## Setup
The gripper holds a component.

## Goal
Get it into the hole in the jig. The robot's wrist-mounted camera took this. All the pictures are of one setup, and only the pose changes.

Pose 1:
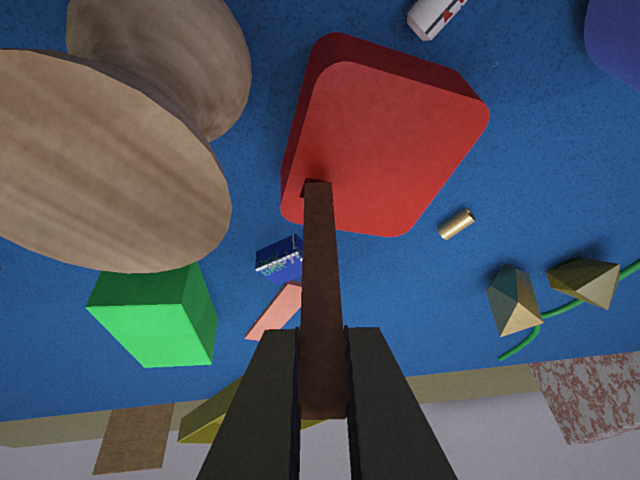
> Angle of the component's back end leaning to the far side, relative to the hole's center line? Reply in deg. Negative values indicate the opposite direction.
-6.1
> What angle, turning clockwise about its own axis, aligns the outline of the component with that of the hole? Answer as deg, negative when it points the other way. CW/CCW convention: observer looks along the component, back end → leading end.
+17.6
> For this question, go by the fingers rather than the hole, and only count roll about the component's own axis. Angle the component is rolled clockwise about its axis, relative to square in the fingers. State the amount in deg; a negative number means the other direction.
0.0
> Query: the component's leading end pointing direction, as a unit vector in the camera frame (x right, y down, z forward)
[-0.01, -0.69, 0.72]
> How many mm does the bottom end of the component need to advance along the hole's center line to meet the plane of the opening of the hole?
4.2 mm

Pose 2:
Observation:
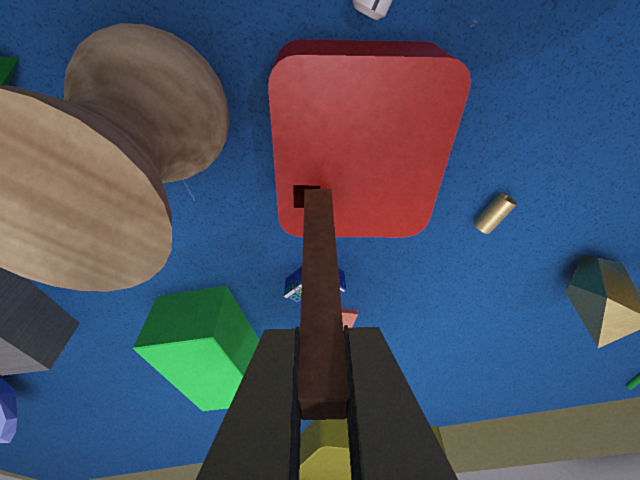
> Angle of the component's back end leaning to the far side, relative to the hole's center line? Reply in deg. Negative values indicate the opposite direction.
0.0
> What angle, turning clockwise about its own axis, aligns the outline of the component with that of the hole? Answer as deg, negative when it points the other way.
+2.2
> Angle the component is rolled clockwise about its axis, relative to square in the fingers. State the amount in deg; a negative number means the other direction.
0.0
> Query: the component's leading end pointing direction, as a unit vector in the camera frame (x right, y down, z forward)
[-0.02, -0.66, 0.75]
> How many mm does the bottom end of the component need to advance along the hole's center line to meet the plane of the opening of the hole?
0.1 mm

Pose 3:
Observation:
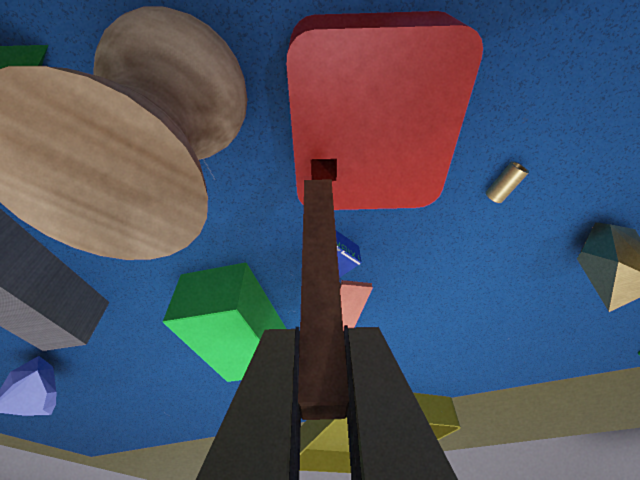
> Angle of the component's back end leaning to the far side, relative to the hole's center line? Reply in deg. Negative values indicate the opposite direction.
+1.2
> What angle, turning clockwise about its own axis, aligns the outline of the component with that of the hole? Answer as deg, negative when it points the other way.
-0.1
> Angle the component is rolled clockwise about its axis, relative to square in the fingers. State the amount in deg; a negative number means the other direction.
0.0
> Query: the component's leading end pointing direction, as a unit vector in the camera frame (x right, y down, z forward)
[-0.02, -0.71, 0.71]
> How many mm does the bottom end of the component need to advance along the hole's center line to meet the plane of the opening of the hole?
10.7 mm

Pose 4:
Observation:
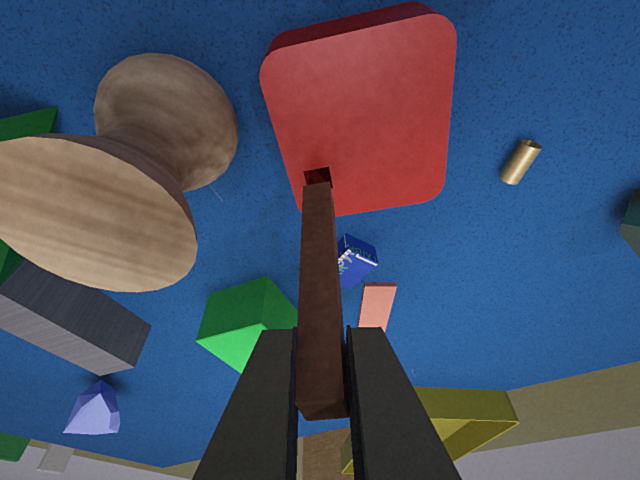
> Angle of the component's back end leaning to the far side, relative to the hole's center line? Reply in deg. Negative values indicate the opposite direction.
0.0
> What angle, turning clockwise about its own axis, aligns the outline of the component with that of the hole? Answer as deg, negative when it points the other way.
0.0
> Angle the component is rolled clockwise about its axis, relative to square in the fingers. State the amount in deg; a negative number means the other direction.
-10.1
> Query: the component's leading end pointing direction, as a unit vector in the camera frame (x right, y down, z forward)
[-0.01, -0.69, 0.73]
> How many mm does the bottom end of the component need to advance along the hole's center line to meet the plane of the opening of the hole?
8.9 mm

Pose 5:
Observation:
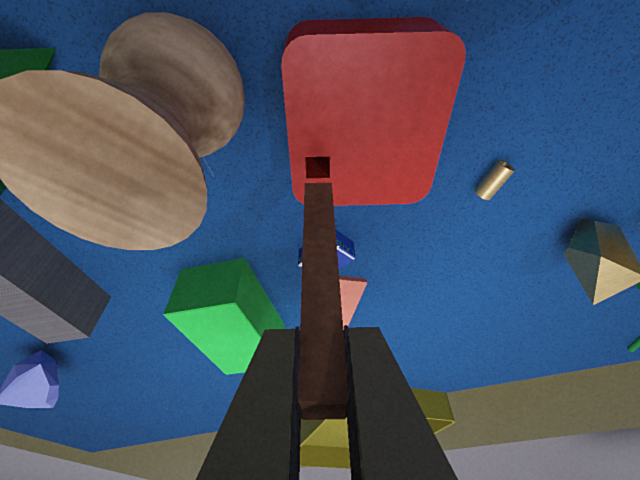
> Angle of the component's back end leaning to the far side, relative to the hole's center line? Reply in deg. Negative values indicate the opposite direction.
0.0
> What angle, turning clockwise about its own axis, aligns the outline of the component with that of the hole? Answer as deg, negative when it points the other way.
0.0
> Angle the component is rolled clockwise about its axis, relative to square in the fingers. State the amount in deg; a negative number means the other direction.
0.0
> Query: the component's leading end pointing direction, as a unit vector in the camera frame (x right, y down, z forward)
[-0.01, -0.69, 0.72]
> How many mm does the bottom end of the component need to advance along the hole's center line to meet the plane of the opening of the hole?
16.5 mm

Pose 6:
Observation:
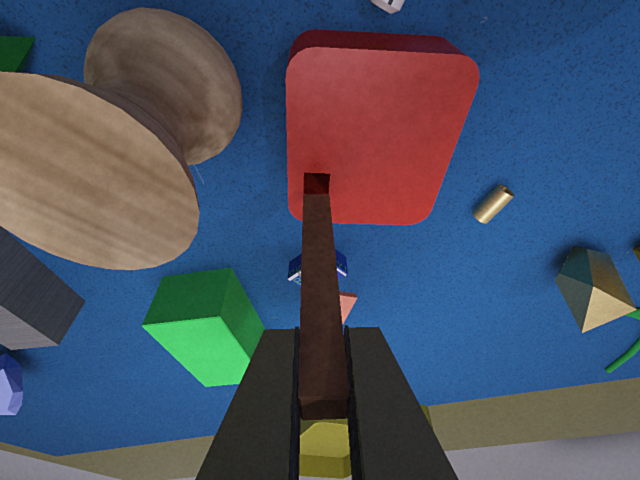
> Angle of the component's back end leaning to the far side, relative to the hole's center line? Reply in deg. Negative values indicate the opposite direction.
-5.0
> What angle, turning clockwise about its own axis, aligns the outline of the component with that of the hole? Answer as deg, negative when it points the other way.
+3.9
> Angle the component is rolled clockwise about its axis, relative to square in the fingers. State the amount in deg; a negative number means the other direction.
0.0
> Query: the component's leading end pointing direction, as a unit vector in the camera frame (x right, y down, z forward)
[-0.03, -0.63, 0.78]
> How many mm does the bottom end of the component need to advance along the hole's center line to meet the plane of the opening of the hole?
7.2 mm

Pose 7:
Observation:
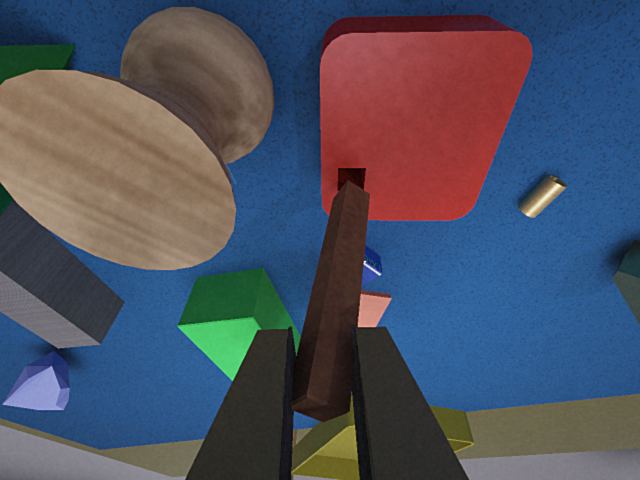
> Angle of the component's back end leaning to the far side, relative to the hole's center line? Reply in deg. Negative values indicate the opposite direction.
-1.3
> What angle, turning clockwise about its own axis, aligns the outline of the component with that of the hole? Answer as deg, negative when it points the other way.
-31.4
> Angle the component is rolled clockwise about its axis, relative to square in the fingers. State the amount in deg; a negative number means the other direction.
+31.5
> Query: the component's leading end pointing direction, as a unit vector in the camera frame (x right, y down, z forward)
[0.17, -0.68, 0.72]
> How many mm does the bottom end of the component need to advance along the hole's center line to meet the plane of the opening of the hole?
4.9 mm

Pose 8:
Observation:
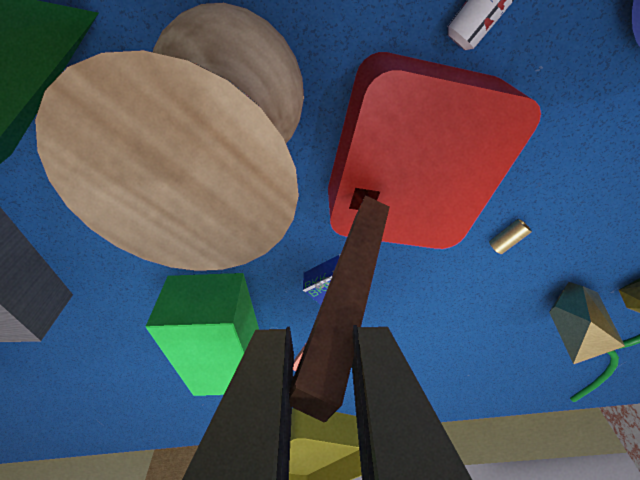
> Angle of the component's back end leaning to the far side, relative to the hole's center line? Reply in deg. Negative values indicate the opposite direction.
-9.1
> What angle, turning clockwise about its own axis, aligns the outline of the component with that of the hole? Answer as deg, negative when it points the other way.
-6.7
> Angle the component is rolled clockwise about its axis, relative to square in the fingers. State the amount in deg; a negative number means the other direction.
+19.5
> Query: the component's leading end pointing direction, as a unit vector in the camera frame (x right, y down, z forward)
[0.29, -0.59, 0.76]
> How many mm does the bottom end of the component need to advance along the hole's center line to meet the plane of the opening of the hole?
6.6 mm
